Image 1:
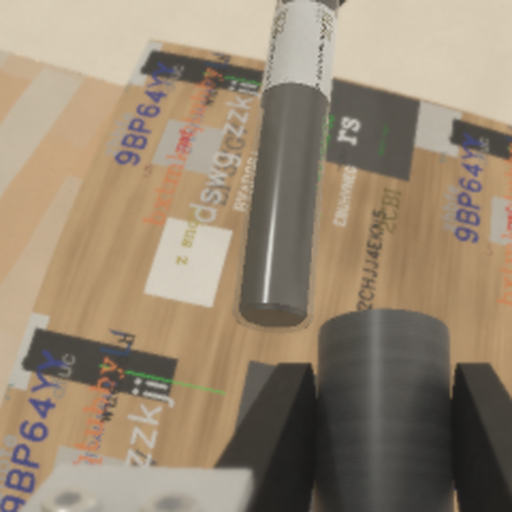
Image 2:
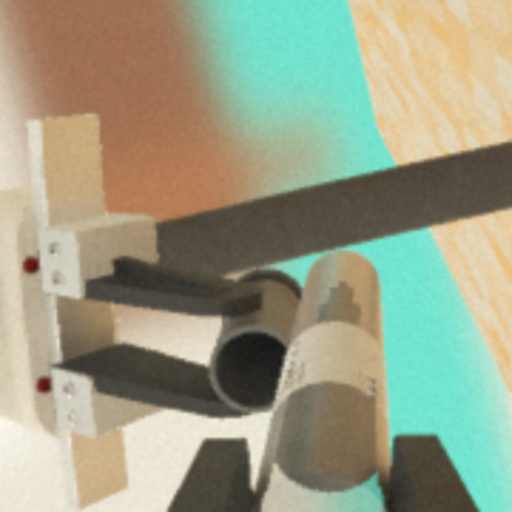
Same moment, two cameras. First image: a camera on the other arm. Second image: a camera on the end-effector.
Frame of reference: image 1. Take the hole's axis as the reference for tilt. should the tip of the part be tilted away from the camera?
no
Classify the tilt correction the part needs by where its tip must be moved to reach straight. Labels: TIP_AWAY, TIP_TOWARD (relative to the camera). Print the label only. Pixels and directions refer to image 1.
TIP_TOWARD
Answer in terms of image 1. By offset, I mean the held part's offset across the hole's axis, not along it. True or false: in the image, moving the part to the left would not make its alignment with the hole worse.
False
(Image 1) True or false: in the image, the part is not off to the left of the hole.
False
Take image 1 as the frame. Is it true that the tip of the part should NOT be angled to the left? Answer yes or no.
yes
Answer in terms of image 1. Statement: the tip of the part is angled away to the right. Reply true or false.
false
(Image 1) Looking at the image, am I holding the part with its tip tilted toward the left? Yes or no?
Yes
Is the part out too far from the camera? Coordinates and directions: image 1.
Yes
